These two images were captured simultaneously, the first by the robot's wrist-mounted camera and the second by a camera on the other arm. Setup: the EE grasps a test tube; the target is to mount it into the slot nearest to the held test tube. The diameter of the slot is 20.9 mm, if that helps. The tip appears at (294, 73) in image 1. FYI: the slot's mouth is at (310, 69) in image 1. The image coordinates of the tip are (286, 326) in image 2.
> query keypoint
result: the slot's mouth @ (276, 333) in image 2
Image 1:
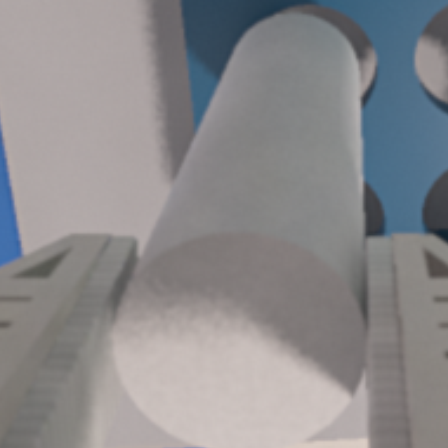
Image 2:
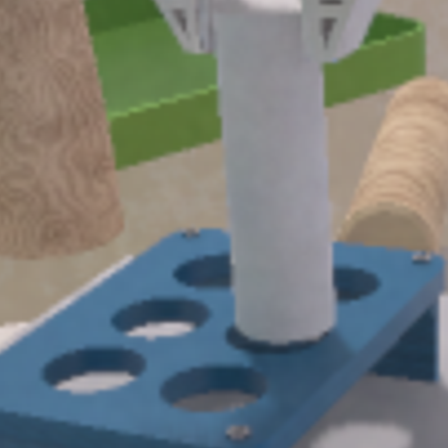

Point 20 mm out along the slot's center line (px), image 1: (303, 118)
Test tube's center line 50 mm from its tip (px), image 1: (260, 245)
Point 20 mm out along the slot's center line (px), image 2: (270, 239)
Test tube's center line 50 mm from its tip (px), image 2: (270, 81)
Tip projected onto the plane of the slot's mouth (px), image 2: (286, 334)
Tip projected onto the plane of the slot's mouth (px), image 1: (295, 69)
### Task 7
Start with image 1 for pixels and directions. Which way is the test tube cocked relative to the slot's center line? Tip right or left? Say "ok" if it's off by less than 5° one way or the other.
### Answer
ok
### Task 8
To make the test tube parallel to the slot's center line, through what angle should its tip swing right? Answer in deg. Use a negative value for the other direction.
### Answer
0.0
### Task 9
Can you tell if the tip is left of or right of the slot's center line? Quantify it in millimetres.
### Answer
Left, 2 mm
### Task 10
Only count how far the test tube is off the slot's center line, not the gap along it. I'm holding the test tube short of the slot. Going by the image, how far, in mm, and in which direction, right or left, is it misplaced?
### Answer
2 mm, left
